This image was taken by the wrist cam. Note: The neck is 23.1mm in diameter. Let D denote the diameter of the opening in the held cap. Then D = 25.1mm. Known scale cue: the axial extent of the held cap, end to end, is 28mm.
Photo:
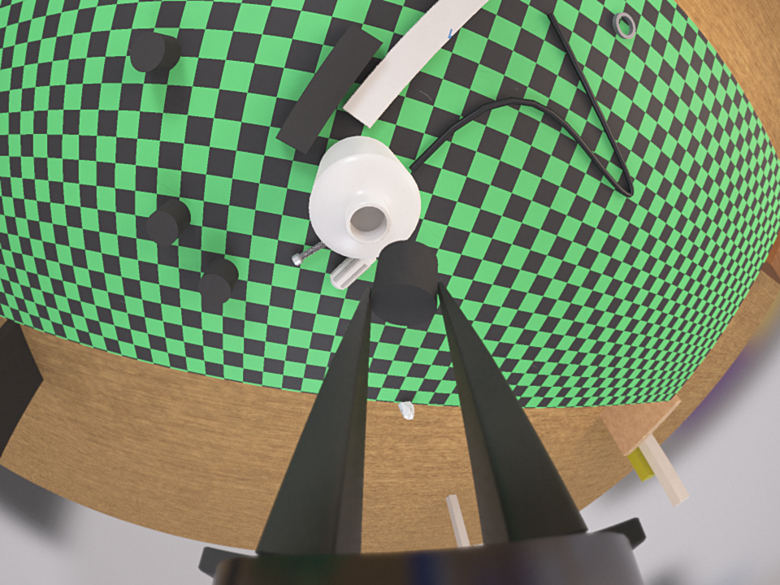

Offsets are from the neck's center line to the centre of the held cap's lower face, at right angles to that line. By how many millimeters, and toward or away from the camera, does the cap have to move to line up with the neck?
20.6 mm toward the camera.
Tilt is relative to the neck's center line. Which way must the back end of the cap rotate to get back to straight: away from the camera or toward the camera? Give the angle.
Toward the camera, 13°
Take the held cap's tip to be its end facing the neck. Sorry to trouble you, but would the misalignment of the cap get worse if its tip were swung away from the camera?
No
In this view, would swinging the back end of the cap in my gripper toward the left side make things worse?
Yes
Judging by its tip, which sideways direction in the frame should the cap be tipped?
Left
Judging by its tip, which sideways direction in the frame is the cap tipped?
Right
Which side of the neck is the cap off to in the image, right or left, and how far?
Right, 13.3 mm
